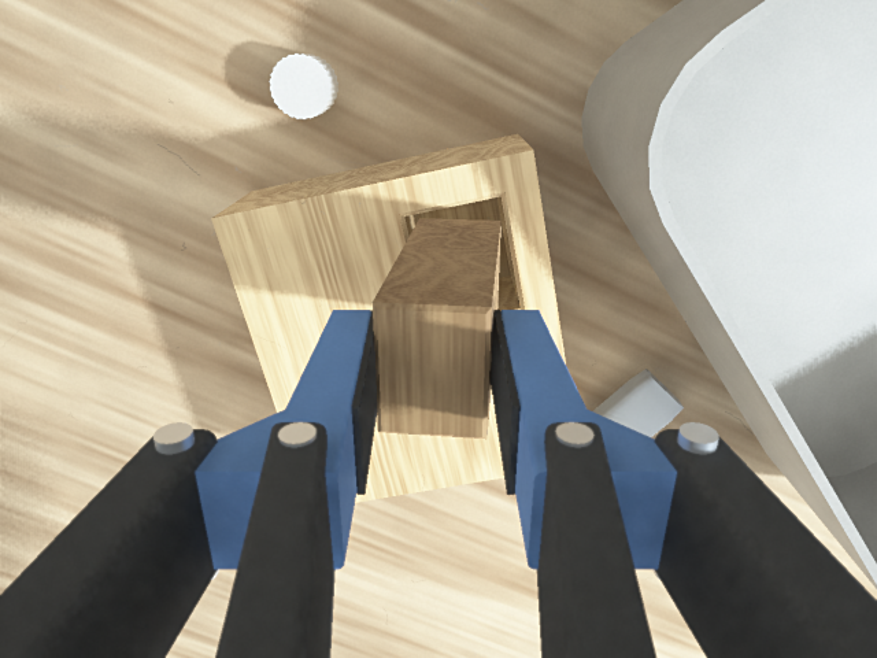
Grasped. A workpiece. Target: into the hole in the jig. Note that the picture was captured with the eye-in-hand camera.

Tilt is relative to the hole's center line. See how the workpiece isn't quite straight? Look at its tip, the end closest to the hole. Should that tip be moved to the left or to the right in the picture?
Left
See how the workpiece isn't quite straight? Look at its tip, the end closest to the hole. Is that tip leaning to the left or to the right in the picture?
Right
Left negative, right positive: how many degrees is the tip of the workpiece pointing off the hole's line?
6°
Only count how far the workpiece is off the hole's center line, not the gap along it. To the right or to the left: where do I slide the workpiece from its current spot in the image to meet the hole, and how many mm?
To the right, 1.2 mm
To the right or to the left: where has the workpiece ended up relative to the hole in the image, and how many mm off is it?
To the left, 1.2 mm
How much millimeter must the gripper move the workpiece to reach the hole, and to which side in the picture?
1.2 mm to the right
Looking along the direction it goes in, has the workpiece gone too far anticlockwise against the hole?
No
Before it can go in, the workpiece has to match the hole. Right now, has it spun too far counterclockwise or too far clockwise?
clockwise
